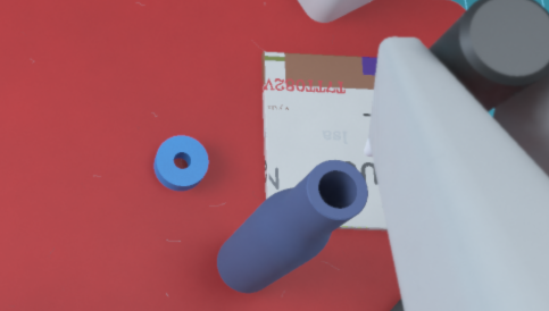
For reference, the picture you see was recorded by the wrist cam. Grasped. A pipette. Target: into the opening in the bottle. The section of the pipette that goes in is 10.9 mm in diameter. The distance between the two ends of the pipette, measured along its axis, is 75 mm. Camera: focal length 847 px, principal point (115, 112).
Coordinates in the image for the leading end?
(369, 151)
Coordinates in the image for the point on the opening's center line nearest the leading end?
(440, 106)
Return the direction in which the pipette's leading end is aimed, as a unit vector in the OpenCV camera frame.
[0.04, 0.24, 0.97]
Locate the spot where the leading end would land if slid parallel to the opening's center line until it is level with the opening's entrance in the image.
(284, 223)
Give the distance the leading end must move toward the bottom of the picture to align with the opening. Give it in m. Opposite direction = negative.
-0.0107
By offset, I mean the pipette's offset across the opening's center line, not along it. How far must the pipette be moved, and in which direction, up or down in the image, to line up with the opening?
10.7 mm up
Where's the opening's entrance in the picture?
(337, 189)
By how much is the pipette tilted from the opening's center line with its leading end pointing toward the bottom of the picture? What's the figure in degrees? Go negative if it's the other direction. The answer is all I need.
-5
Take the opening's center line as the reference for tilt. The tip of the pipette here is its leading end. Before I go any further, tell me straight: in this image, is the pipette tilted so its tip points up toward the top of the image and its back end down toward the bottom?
Yes
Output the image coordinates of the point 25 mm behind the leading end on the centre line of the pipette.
(402, 124)
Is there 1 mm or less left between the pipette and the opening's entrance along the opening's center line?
No
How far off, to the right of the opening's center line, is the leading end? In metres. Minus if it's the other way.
-0.0169
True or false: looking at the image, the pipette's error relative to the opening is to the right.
False
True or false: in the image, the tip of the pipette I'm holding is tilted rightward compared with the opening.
True
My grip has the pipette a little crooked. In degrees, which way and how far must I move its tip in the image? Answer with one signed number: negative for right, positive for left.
6°
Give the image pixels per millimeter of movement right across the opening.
3.3
